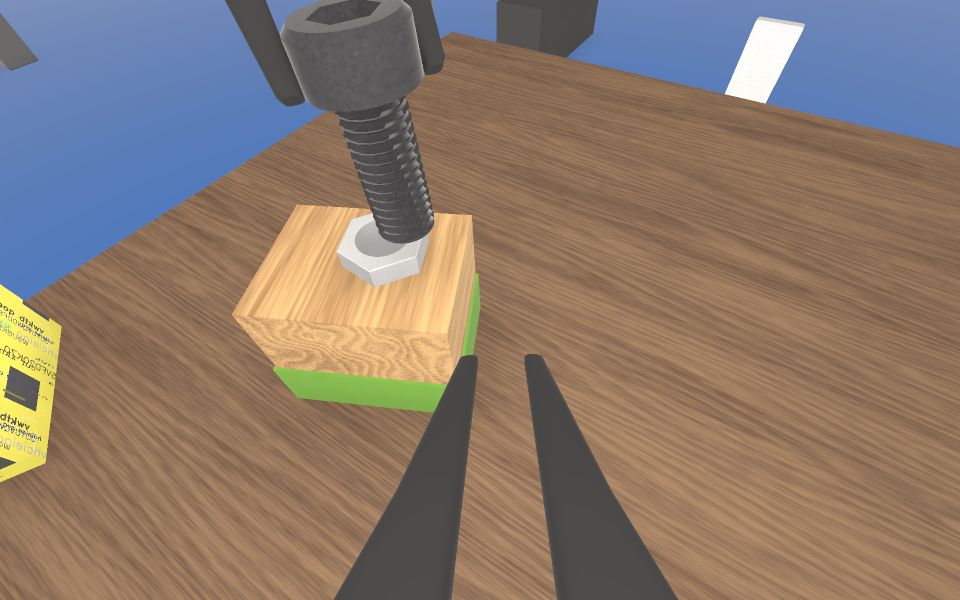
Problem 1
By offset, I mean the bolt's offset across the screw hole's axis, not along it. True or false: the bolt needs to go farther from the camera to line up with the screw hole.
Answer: True
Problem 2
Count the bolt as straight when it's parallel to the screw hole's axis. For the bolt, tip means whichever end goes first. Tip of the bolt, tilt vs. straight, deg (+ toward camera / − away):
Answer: 3°
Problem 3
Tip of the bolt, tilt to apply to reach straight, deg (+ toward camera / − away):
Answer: -3°
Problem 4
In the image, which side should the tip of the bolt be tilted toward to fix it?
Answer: Left
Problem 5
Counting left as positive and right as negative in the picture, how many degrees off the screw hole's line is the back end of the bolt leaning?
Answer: 3°
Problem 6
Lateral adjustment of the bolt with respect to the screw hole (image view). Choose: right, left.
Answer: Left
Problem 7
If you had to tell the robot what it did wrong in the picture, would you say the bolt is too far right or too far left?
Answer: I'd say it's too far right.
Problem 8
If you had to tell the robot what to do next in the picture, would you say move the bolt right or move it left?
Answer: I'd say move it left.
